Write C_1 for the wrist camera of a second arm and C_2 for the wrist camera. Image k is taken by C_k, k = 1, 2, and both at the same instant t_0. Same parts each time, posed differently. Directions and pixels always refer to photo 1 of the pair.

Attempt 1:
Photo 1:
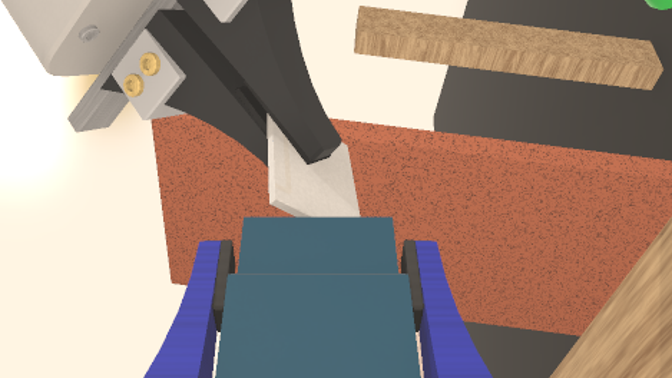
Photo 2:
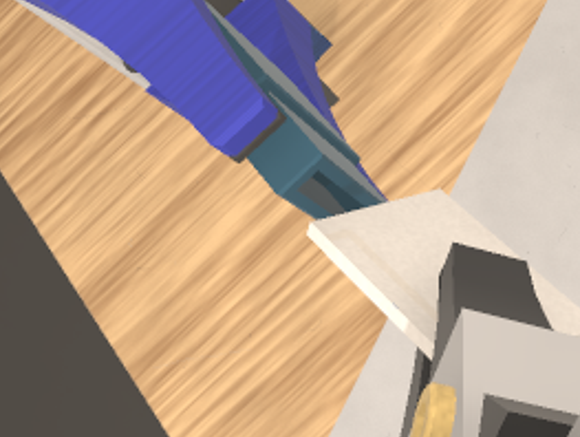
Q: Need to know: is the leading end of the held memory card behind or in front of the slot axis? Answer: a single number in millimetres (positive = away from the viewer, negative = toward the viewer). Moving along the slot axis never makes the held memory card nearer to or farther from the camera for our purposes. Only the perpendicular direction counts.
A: 3

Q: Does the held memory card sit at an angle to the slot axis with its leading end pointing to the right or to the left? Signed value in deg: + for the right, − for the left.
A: 4.7

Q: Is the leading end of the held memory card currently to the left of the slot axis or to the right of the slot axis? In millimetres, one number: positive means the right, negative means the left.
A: 0
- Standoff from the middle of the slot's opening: 3 mm

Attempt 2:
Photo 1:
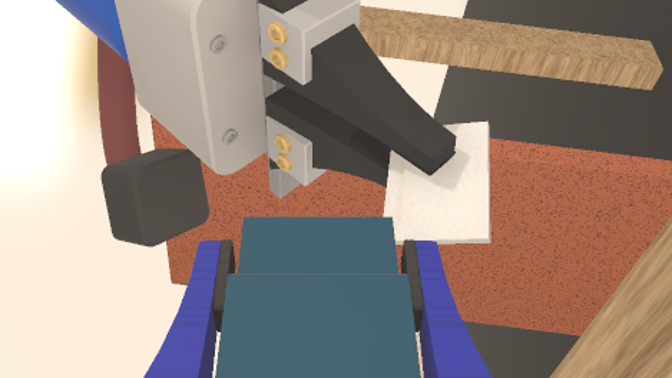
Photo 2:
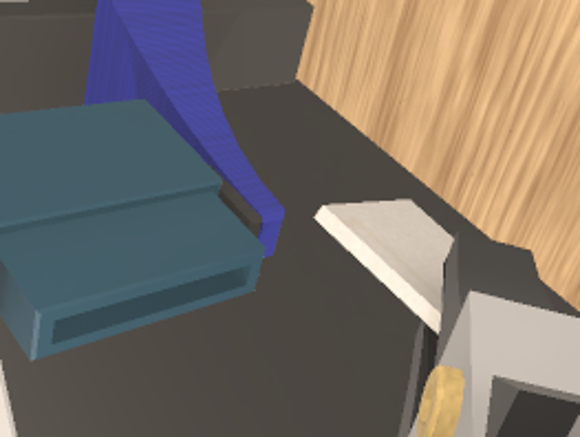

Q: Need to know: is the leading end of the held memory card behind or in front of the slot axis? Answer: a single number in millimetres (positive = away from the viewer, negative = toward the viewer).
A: 14

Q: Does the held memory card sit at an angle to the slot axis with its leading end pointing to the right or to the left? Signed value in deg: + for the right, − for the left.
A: -10.6

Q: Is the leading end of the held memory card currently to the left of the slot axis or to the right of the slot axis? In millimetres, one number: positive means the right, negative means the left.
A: 24
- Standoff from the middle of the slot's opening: 5 mm
